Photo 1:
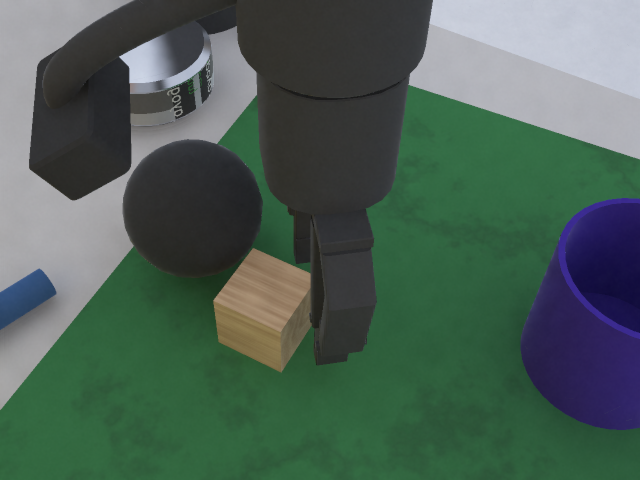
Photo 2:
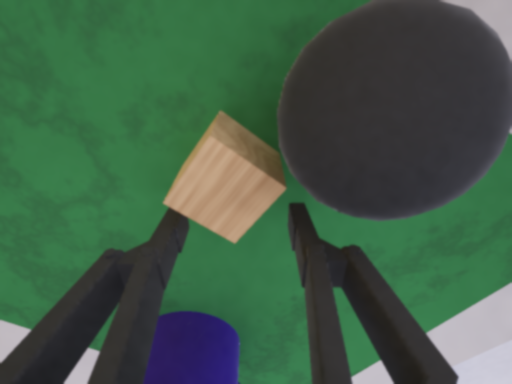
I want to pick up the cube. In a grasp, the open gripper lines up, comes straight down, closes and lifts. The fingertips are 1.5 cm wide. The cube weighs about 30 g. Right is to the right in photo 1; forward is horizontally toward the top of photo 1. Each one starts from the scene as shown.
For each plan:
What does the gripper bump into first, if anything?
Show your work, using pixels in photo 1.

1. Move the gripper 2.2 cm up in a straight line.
Path of the gripper's tip: (319, 304) to (320, 278)
Height above the table: 1.3 cm to 3.5 cm
Nothing is in the way.
Answer: Nothing

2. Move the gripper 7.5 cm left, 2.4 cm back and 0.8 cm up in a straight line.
Path of the gripper's tip: (319, 304) to (164, 332)
Height above the table: 1.3 cm to 2.1 cm
After 1.5 cm, a finger hits the ball at (257, 199).
Answer: The ball
